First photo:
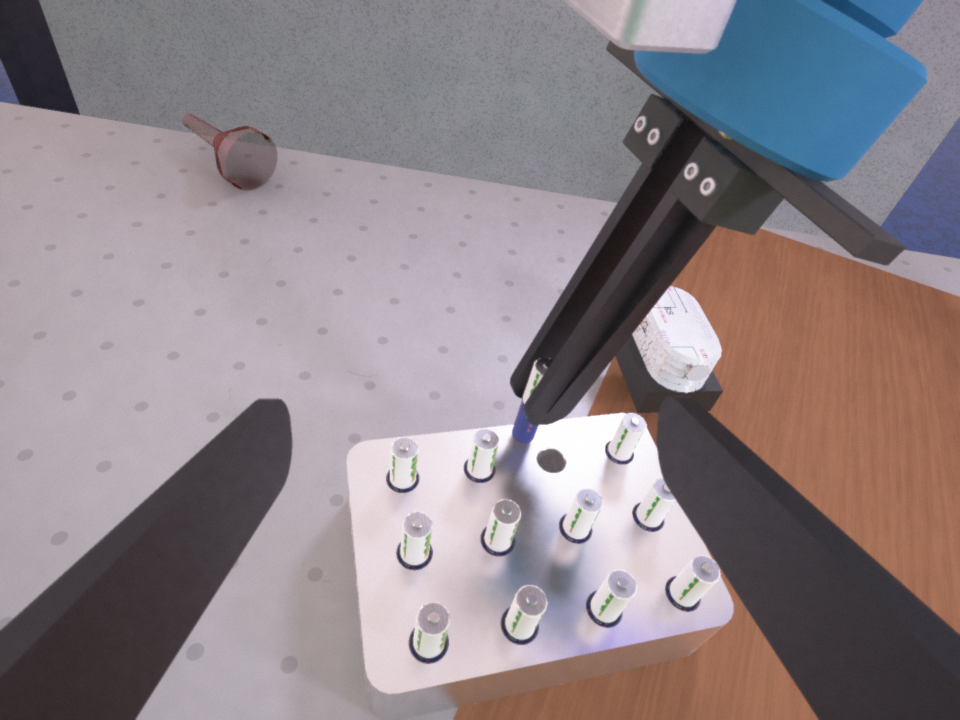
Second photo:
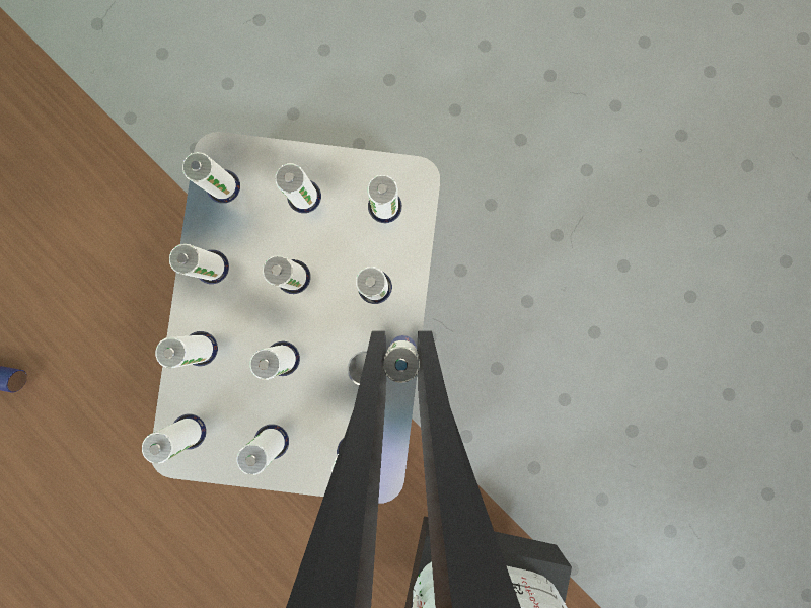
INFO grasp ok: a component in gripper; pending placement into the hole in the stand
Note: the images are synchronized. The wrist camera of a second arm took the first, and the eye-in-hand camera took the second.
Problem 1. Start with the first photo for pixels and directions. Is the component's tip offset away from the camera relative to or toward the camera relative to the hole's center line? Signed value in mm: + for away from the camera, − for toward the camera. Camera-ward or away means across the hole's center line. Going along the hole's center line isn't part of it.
+6.8
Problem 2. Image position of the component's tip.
[523, 434]
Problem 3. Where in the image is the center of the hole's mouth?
[551, 460]
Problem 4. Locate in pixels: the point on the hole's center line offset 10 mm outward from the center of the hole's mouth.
[556, 446]
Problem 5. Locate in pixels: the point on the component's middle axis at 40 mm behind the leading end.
[544, 373]
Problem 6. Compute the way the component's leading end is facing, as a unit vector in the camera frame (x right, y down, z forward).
[-0.16, 0.68, 0.72]
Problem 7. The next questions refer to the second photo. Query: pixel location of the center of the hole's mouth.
[364, 368]
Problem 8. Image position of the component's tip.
[402, 349]
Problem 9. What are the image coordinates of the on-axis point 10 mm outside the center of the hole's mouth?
[362, 371]
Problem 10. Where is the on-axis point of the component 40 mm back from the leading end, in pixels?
[401, 362]
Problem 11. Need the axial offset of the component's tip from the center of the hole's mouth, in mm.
1.8 mm
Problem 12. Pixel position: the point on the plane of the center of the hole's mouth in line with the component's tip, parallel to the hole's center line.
[402, 348]
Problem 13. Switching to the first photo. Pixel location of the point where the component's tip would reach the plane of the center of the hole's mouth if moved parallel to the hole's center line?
[522, 436]
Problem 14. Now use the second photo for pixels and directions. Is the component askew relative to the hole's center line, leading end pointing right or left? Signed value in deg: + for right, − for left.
+1
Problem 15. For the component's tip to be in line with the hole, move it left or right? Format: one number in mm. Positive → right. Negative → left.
-14.8
